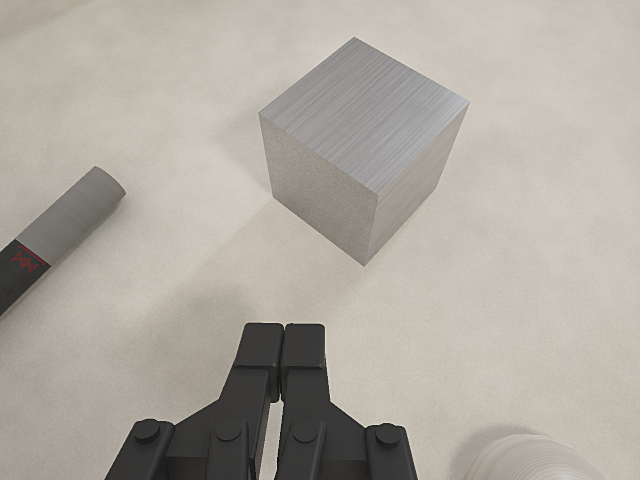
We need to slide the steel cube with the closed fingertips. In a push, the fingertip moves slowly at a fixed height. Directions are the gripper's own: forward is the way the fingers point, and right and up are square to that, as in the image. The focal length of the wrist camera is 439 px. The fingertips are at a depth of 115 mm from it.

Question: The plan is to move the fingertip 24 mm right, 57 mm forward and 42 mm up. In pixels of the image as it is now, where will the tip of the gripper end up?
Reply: [367, 136]

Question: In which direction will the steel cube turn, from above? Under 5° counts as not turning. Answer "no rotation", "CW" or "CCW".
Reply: CCW

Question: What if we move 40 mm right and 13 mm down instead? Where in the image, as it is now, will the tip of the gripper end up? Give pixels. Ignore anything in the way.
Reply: [430, 382]

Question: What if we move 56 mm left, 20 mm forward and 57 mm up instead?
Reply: [61, 102]

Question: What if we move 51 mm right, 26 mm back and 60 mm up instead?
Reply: [604, 138]

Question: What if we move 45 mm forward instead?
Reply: [296, 260]

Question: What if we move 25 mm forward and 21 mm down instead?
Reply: [293, 343]

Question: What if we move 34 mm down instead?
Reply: [288, 433]

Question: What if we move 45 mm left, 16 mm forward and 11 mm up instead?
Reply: [131, 272]

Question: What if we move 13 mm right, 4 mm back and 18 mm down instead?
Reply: [334, 405]
